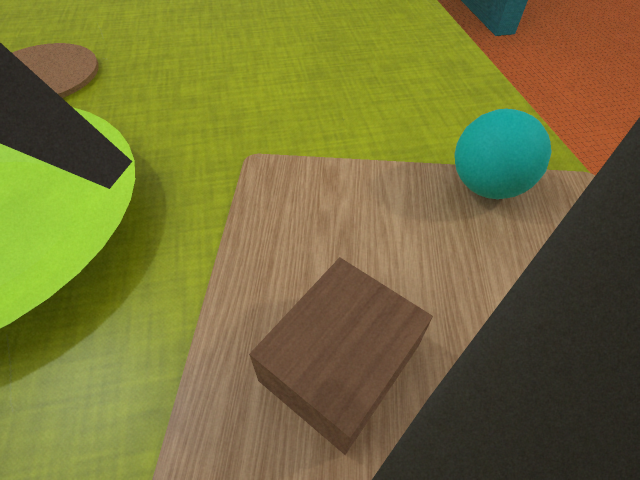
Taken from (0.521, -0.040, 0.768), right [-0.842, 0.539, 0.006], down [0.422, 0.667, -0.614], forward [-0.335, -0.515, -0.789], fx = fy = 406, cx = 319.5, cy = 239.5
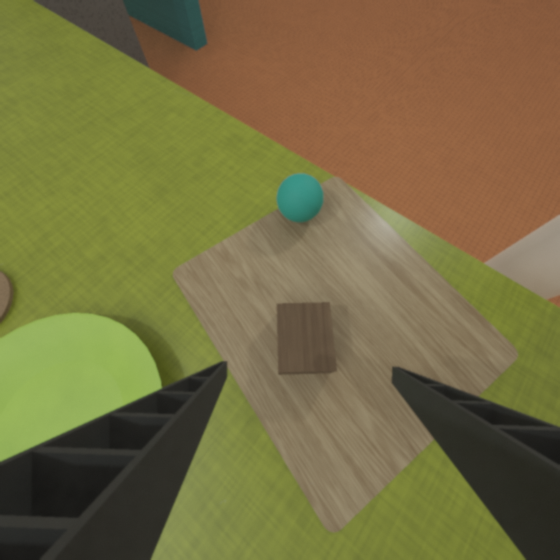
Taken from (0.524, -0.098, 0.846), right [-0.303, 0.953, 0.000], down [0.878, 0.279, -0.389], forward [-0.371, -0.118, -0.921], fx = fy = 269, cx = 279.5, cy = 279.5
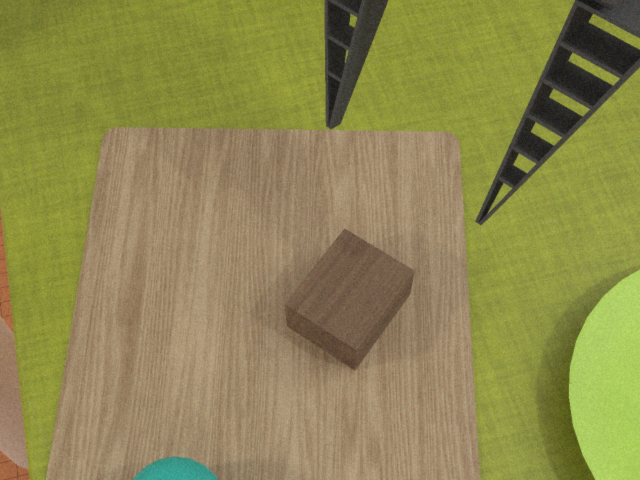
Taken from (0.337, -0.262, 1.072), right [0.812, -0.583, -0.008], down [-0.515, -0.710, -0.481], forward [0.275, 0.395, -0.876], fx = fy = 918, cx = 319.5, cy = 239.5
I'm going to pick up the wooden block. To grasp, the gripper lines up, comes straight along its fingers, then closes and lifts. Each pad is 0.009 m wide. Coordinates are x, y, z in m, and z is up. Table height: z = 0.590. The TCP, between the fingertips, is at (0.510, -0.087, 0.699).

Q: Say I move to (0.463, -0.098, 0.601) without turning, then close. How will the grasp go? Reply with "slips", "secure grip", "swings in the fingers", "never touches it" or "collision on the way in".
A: secure grip

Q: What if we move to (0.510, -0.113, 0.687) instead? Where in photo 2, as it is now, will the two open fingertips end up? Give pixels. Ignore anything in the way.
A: (188, 356) and (337, 361)

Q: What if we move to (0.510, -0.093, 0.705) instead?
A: (212, 364) and (383, 369)

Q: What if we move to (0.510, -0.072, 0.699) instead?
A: (254, 378) and (420, 383)

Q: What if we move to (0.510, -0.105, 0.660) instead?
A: (211, 365) and (340, 369)
